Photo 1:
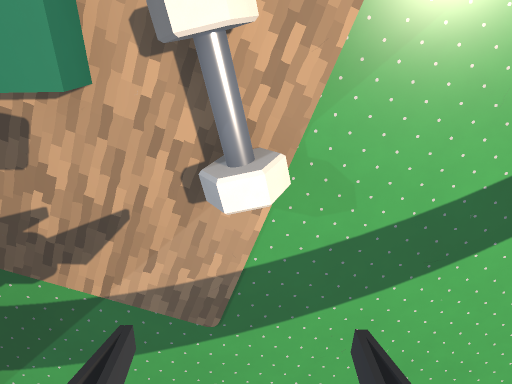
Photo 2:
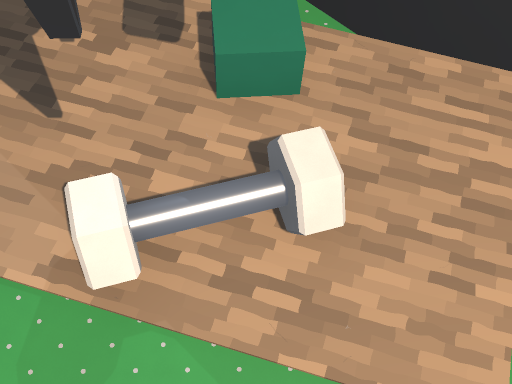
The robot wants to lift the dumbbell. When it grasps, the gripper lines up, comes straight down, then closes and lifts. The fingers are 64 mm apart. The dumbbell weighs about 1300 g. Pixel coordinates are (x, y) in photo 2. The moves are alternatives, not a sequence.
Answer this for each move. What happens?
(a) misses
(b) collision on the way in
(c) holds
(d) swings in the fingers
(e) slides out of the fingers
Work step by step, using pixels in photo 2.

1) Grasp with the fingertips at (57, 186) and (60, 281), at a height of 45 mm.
Way in: clear.
Between the pads: nothing. They close 2 mm to the side of it.
Answer: a

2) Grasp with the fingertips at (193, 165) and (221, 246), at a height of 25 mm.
Way in: clear.
The fingers overlap it by 19 mm from their tips.
Width at the pads: 23 mm
Once gripped, the pads press on it head-on.
Weight: about 1300 g
Center of mass: (208, 205), 1 mm horizontally from the middle of where it's gripped
The pads can hold that.
Answer: c
